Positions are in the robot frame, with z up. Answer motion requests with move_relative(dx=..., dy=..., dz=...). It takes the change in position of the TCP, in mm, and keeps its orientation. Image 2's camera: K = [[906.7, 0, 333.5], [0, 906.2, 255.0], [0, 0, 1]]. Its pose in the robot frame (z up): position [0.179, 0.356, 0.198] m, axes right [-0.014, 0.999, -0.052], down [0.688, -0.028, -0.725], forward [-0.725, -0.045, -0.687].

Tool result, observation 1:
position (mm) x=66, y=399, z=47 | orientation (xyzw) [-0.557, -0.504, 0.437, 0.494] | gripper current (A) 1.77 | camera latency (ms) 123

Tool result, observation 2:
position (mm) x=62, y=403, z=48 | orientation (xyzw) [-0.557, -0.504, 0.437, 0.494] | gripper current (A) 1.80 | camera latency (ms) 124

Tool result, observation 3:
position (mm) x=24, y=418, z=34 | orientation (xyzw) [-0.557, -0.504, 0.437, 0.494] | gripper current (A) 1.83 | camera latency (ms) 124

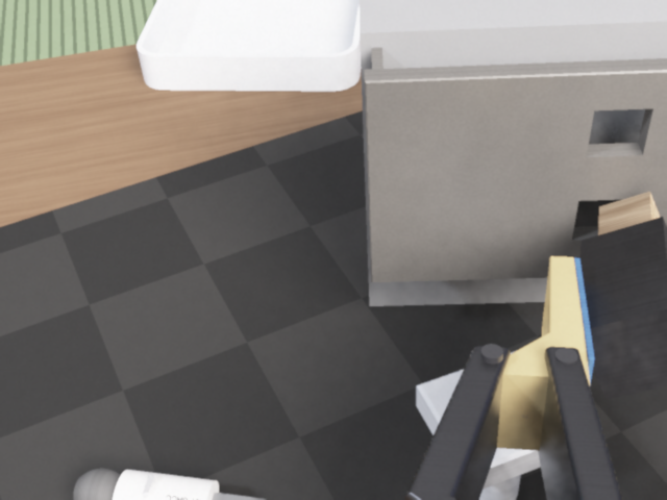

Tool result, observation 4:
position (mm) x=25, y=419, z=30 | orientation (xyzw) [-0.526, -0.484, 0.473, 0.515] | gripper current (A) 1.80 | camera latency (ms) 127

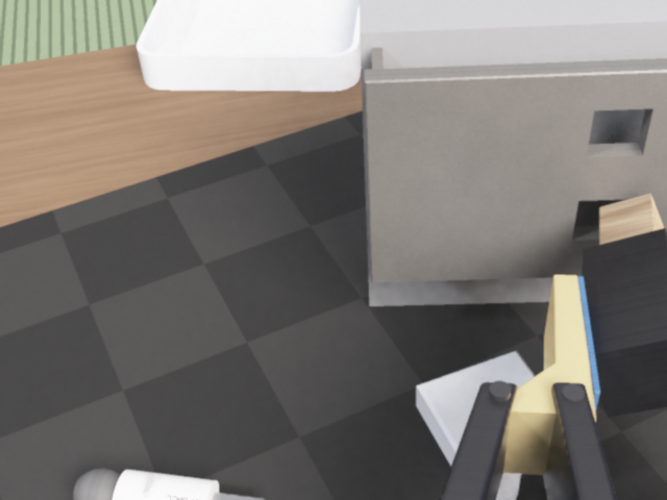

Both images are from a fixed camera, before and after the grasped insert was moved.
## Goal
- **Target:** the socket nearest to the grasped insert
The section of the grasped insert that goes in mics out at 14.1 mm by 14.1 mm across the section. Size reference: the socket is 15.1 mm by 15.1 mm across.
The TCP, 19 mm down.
move_relative(dx=0, dy=0, dz=-19)

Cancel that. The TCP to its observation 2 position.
move_relative(dx=37, dy=-16, dz=18)
